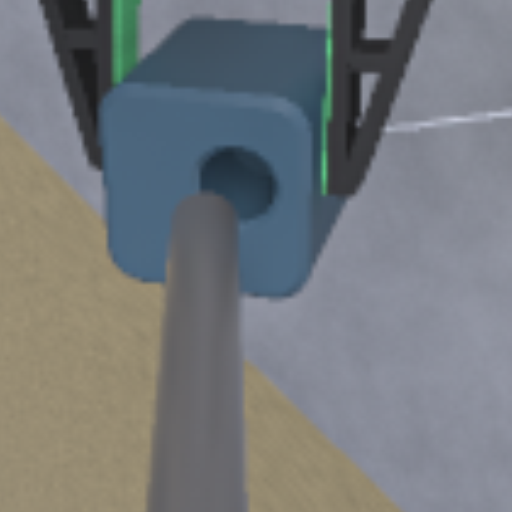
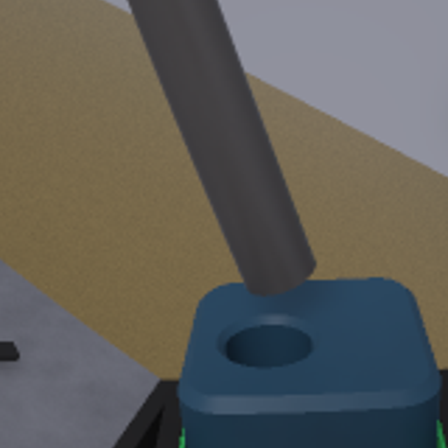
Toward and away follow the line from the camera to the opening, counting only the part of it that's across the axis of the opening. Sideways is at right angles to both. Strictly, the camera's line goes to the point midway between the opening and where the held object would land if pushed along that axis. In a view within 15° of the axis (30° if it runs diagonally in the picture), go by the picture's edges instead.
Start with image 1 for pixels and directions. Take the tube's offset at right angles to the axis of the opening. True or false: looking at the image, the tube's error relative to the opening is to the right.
False

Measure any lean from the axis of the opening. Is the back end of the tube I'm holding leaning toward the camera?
Yes.

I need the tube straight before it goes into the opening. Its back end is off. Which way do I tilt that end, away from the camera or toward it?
Away from the camera.

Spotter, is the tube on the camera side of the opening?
No

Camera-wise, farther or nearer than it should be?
Farther

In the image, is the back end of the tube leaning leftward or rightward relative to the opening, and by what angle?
Rightward, 12°

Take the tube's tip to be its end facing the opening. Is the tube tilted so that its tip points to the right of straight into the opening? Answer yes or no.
no

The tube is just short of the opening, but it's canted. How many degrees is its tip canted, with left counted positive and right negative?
+12°
